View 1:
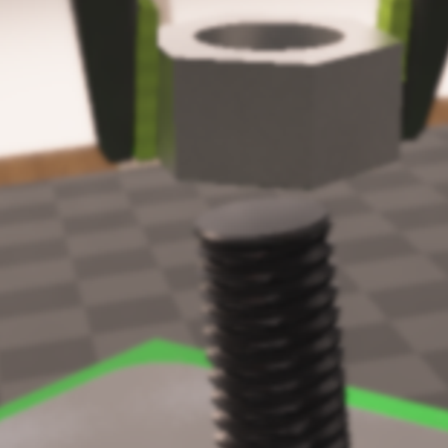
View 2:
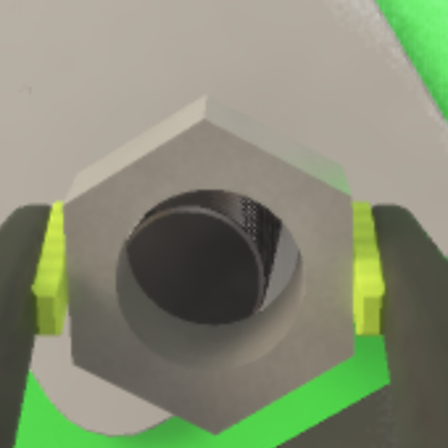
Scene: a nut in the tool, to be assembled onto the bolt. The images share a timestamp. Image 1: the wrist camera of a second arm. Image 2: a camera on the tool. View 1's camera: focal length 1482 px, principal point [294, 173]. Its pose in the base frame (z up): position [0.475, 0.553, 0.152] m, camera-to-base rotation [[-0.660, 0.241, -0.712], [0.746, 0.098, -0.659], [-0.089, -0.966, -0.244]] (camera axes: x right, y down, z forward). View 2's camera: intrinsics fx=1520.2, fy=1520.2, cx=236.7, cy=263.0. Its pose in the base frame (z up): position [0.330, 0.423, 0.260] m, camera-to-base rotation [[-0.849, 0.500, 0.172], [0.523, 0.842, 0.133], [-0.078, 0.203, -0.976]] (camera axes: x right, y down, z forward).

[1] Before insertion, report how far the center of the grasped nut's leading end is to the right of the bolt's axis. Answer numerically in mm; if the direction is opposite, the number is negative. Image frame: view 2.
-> +2.9

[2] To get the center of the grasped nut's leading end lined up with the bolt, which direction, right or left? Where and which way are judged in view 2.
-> left

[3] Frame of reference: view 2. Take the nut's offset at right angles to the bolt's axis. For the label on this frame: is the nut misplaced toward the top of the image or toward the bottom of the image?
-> Top

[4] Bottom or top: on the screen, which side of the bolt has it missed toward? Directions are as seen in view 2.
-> top

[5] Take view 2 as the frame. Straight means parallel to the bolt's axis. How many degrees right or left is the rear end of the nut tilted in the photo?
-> 4° right.

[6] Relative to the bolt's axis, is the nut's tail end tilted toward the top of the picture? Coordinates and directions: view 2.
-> no

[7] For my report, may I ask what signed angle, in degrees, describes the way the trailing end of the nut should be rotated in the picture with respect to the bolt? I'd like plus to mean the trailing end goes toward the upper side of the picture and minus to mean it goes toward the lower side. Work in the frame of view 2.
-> +4°
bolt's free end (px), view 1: [261, 215]
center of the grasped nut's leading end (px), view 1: [269, 154]
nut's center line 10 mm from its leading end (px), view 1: [269, 67]
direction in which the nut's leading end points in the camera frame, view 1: [-0.01, 0.96, 0.29]
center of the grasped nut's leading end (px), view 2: [212, 242]
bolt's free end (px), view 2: [189, 281]
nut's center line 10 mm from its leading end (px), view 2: [210, 270]
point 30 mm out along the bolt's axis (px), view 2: [150, 358]
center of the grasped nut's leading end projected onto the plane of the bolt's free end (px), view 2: [217, 232]
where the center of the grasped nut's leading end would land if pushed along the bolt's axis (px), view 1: [273, 201]

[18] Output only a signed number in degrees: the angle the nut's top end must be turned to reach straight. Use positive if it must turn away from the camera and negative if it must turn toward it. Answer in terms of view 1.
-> 3

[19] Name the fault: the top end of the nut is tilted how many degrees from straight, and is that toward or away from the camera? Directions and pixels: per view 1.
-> 3 degrees toward the camera
